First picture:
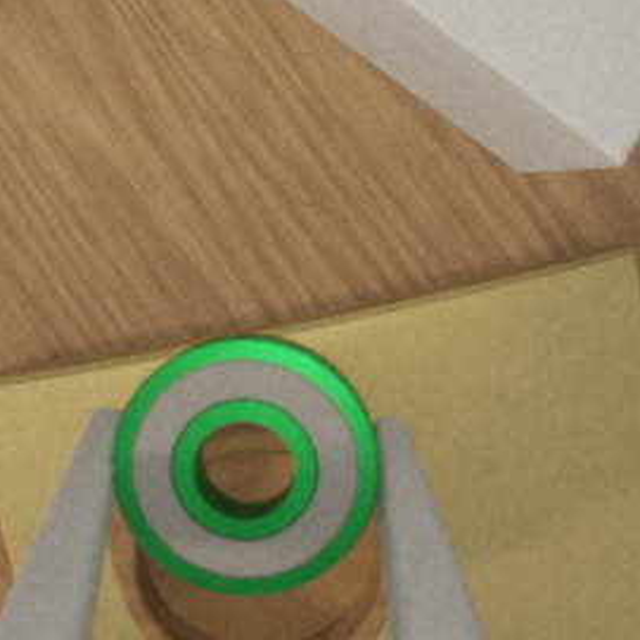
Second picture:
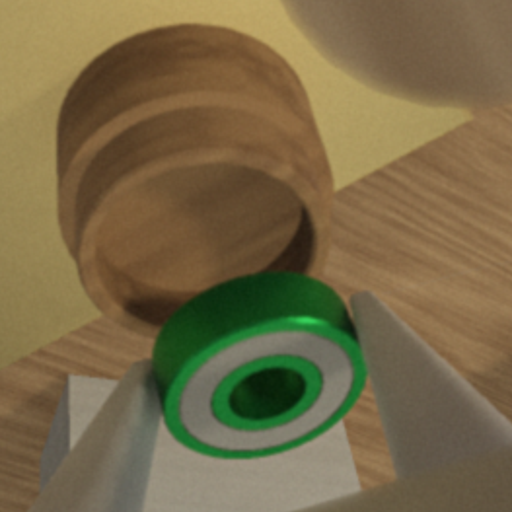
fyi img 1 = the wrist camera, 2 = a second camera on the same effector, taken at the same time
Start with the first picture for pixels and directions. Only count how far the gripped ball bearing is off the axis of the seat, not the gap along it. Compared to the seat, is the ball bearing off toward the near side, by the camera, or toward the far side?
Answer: Toward the near side, 13.5 mm.
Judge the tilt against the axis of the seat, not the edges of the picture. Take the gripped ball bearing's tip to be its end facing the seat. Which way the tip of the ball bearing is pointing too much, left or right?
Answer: It points too much to the right.
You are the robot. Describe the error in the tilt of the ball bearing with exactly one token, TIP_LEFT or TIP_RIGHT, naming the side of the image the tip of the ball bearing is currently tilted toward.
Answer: TIP_RIGHT
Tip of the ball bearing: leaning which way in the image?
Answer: Right
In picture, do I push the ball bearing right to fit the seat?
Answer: Yes
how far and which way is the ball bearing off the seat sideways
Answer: 1.0 mm left
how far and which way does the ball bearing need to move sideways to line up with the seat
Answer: 1.0 mm right
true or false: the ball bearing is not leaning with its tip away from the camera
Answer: false
